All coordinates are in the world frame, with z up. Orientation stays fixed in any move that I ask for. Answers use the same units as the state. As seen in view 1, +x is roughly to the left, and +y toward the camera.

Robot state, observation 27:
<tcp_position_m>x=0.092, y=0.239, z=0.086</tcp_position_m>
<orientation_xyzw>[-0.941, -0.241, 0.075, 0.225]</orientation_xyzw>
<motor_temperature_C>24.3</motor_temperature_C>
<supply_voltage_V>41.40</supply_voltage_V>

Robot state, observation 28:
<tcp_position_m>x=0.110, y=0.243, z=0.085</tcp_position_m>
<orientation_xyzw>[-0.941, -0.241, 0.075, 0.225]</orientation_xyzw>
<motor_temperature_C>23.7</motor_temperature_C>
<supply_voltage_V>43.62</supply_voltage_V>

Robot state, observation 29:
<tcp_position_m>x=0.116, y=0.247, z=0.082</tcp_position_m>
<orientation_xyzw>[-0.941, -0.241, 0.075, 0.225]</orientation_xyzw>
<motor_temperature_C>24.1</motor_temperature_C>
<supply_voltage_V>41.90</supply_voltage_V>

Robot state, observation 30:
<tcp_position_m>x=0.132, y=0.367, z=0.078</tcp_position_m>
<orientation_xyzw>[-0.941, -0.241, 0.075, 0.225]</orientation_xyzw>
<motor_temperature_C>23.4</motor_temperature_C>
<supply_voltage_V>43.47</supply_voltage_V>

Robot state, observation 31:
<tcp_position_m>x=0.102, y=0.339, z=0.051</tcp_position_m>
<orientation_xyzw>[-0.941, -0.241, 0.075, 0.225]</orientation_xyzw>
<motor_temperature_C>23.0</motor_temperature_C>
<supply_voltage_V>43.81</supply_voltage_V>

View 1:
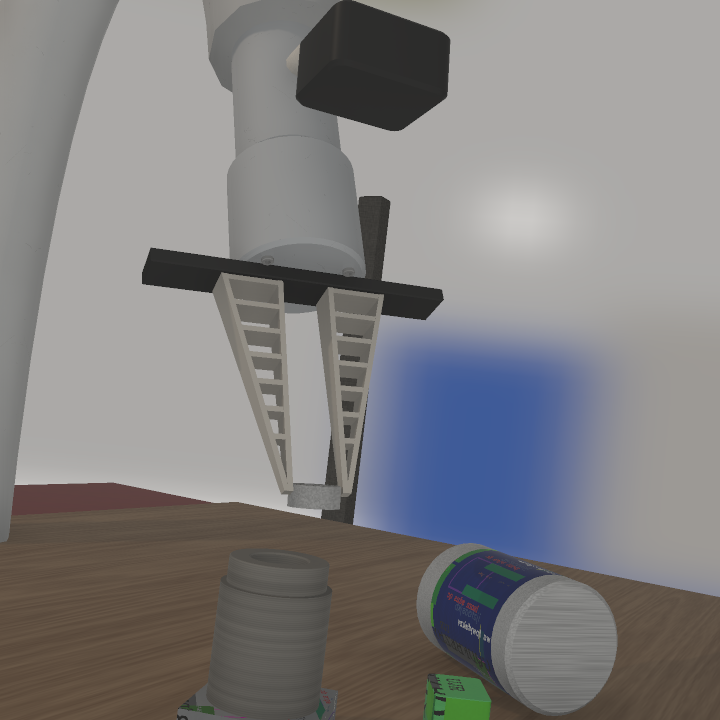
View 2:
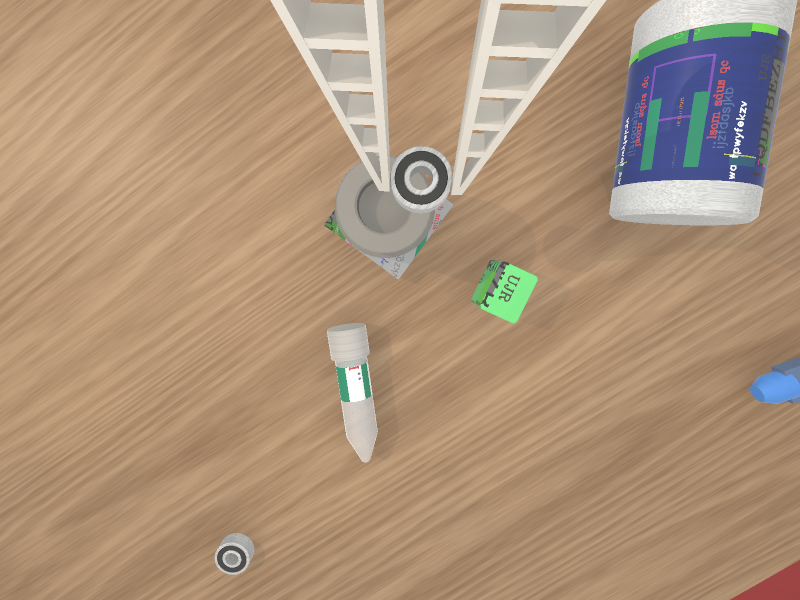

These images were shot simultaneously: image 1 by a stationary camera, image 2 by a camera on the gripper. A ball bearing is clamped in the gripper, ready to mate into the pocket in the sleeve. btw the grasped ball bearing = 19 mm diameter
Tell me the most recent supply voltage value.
43.81 V

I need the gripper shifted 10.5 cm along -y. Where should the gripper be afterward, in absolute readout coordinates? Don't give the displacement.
x=0.102, y=0.234, z=0.051

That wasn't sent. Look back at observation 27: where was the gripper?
x=0.092, y=0.239, z=0.086
